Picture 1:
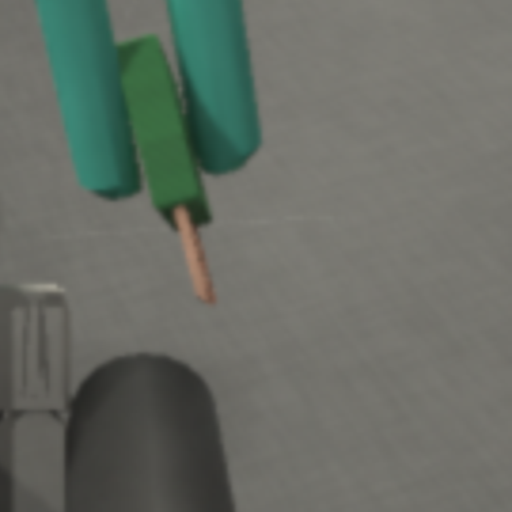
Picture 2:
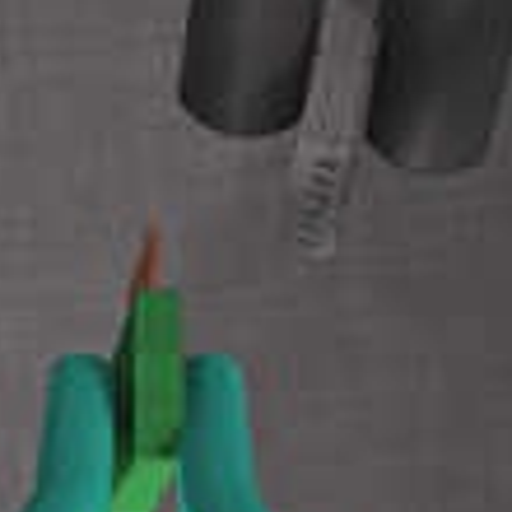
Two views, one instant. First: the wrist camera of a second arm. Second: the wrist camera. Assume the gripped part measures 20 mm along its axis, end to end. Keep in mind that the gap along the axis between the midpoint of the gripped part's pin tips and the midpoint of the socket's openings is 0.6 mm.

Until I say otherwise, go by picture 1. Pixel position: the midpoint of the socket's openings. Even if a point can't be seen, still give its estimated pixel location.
(34, 296)
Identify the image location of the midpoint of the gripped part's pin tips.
(207, 300)
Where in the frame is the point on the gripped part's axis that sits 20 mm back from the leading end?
(146, 64)
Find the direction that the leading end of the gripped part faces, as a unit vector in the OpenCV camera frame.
[0.24, 0.96, -0.17]
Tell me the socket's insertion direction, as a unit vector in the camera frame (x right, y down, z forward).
[0.02, 0.98, -0.17]
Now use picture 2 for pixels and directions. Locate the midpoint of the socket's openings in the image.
(315, 207)
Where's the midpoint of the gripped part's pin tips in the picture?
(144, 252)
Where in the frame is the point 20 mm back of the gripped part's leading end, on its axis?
(141, 491)
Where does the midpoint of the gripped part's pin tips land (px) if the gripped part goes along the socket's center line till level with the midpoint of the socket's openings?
(145, 246)
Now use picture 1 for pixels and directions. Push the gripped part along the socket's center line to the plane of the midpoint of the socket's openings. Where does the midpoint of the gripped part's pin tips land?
(208, 308)
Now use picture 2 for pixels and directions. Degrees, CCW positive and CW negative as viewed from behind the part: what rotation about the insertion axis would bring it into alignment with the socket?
8.5°
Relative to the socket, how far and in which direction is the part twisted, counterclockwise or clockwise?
It's twisted 8.5° clockwise.
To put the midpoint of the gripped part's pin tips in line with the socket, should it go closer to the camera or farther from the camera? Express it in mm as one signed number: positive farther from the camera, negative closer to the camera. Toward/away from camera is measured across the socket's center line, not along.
-13
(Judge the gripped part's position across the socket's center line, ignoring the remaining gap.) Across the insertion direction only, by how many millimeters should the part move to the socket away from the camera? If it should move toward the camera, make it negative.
-13 mm
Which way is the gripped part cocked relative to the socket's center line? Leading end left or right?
left
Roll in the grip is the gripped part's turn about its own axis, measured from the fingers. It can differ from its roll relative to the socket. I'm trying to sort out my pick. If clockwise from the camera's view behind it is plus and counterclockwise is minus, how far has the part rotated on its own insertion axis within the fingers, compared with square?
8.5°
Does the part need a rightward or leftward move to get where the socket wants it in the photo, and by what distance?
Rightward, 12 mm
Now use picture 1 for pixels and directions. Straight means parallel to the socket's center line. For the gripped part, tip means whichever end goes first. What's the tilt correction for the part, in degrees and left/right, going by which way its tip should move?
12.6° left
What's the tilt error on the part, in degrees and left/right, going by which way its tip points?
12.6° right
